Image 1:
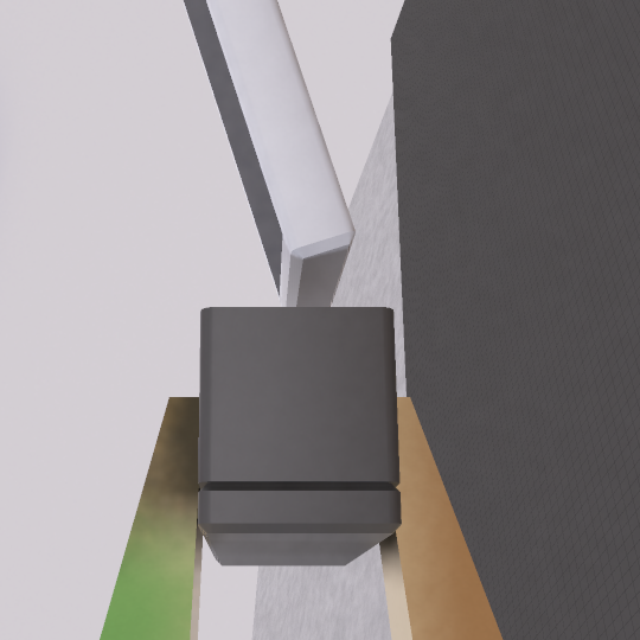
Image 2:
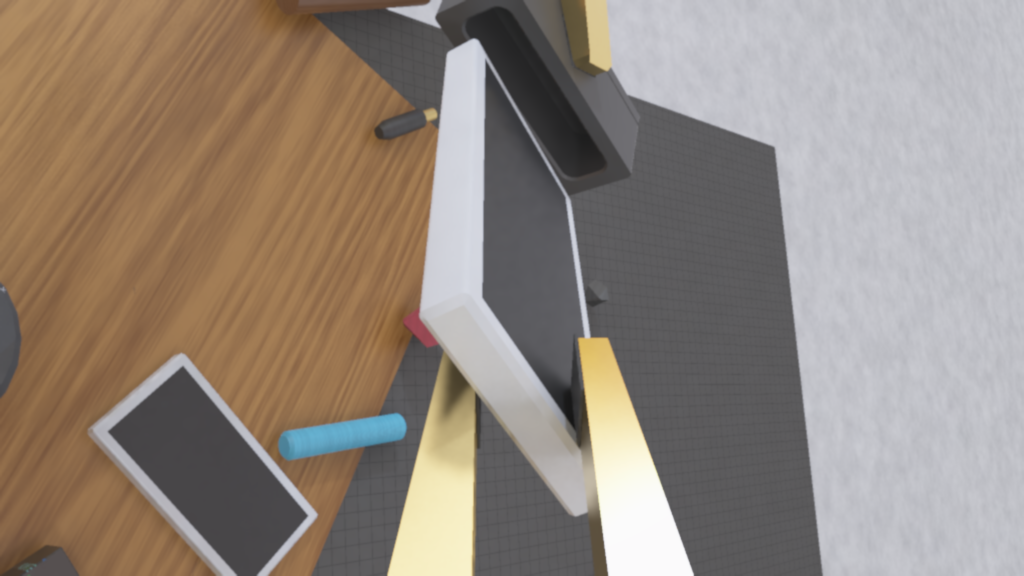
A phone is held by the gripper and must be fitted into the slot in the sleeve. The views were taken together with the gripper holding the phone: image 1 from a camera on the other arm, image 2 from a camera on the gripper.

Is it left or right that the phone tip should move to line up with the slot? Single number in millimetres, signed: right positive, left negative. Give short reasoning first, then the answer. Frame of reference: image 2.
Leading end at (511, 130), slot at (538, 100)
Gap along the axis ≈ 13.7 mm
Pushed straight in, it lands at (520, 100)
Its miss has a component of 17.6 px left
Scale that way ≈ 3.42 px/mm
Offset = 17.6 / 3.42 = 5.1 mm
Answer: 5.1
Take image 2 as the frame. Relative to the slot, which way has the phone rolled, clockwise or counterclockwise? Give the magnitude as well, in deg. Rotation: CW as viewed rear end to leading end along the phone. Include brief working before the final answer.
Across its leading end, its midline runs from (501, 135) to (522, 125)
Matched to the slot, that would run from (501, 136) to (522, 124)
So it's rolled about 2° clockwise
Answer: Clockwise, 2 deg
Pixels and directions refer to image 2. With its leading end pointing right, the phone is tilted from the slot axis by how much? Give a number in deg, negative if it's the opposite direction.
-8
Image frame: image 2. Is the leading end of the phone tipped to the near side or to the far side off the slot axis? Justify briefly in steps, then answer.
Leading end at (511, 130)
50 mm back along its center line: (516, 222)
If it were straight, that would be at (474, 260)
The difference has a component of 38.8 px to the near side
At about 2.73 px/mm, that's 38.8 / 2.73 = 14.2 mm
Its rear end leans asin(14.2 / 50) = 16° that way, so its leading end points to the far side
Answer: Far side
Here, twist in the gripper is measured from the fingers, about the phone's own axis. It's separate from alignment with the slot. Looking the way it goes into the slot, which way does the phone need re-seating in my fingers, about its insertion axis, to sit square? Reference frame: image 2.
Clockwise
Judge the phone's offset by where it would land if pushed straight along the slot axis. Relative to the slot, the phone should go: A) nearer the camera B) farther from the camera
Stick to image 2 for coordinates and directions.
A
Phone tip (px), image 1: (317, 289)
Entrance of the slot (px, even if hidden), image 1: (288, 372)
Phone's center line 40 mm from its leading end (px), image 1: (245, 70)
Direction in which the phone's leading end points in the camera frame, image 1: [0.30, 0.94, -0.14]
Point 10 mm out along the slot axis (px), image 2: (532, 122)
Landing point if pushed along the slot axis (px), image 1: (318, 369)
